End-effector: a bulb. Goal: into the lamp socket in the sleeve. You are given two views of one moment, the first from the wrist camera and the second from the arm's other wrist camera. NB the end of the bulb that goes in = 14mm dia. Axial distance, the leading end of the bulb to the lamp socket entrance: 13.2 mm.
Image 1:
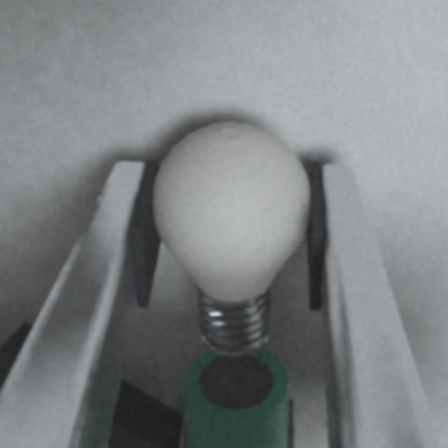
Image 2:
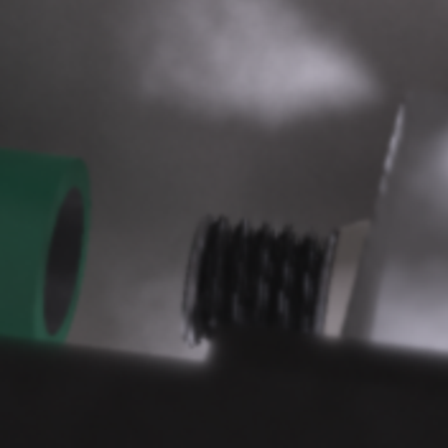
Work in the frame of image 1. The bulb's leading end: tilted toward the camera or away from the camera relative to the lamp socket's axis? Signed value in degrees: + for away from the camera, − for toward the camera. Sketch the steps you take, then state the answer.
Leading end at [235, 332]
30 mm back along its center line: [231, 205]
If it were straight, that would be at [232, 205]
The difference has a component of 0.0 px away from the camera
At about 3.3 px/mm, that's 0.0 / 3.3 = 0.0 mm
Its tail end leans asin(0.0 / 30) = 0° that way
Final answer: 0
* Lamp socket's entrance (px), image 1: [236, 380]
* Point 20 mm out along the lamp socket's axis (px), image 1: [234, 304]
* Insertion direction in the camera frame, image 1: [0.01, 0.87, 0.50]
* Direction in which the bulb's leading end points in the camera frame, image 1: [0.01, 0.87, 0.50]
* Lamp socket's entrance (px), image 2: [64, 260]
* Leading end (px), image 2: [194, 279]
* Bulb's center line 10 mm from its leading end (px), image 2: [293, 291]
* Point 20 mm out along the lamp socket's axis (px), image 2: [261, 286]
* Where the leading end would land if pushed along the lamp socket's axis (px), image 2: [63, 262]
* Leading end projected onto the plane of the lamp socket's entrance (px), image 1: [236, 381]
